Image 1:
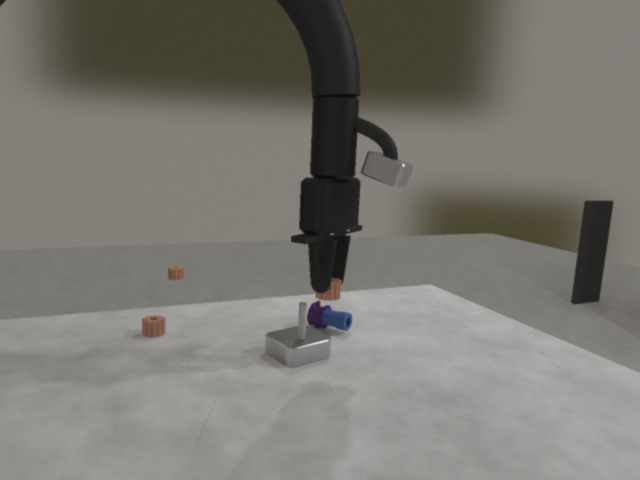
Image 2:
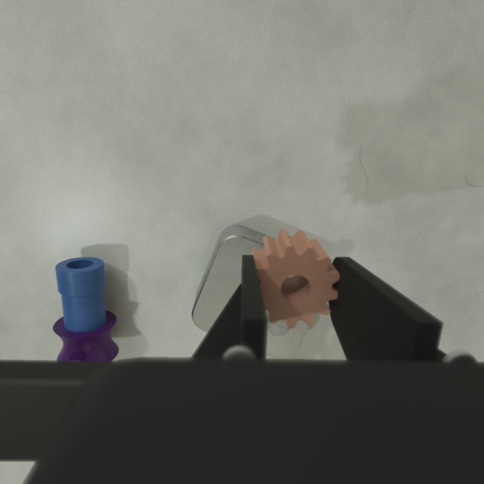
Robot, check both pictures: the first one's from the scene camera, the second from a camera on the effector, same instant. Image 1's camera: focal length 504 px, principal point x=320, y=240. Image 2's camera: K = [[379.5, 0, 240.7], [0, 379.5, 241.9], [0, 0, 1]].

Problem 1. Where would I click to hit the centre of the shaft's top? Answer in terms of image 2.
x=279, y=327
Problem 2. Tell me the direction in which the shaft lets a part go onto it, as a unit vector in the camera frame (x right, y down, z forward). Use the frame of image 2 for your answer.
[-0.01, -0.29, 0.96]
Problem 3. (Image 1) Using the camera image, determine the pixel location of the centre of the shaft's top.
x=303, y=302
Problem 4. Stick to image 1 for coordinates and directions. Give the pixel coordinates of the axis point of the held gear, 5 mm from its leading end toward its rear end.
x=328, y=292
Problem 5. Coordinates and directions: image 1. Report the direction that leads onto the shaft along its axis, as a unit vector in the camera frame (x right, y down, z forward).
[-0.04, 0.98, 0.17]
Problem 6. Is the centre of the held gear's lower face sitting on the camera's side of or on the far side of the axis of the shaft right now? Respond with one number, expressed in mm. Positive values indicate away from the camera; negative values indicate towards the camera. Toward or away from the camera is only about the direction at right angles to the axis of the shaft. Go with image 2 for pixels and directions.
-29
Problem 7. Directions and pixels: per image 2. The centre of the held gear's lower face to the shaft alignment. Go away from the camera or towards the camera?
away
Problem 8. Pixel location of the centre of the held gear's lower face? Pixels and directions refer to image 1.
x=327, y=297
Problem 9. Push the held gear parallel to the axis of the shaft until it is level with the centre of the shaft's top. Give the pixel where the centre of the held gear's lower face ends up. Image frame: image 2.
x=283, y=254
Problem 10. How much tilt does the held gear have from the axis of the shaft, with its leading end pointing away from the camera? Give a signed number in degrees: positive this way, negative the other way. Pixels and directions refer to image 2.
0
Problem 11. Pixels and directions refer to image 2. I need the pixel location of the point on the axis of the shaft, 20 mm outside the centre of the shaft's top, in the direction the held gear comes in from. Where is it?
x=285, y=357
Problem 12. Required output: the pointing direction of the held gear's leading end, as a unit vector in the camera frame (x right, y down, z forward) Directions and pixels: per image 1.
[-0.04, 0.99, 0.16]
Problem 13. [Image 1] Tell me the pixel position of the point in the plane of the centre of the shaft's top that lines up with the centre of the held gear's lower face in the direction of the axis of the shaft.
x=327, y=308
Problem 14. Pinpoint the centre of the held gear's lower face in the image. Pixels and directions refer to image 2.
x=287, y=265
